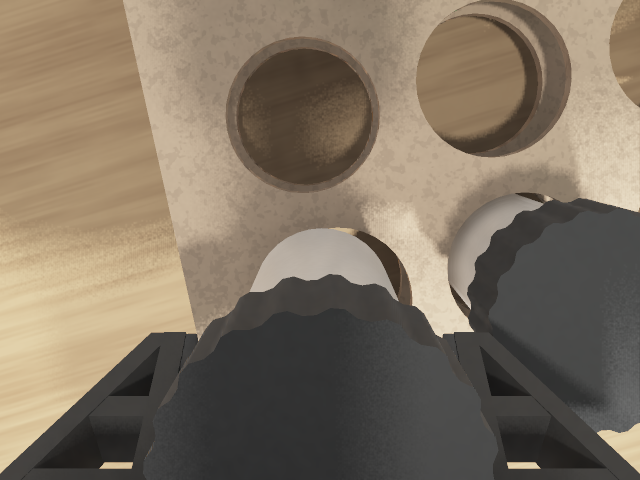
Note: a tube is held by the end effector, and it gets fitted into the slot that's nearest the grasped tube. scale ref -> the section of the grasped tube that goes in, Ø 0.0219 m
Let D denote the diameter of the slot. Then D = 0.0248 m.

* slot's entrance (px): [338, 301]
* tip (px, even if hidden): [322, 294]
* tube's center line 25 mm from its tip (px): [322, 337]
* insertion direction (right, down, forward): [0.00, -0.15, 0.99]
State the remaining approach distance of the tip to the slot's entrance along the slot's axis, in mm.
Unclear when looking along the axis: about 0 to 8 mm. A side view would help.
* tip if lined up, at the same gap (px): [338, 305]
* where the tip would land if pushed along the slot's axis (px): [322, 290]
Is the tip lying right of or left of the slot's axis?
left
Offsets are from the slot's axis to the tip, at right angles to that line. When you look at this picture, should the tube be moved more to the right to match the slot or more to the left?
right
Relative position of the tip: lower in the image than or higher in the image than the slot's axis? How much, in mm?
1.9 mm higher
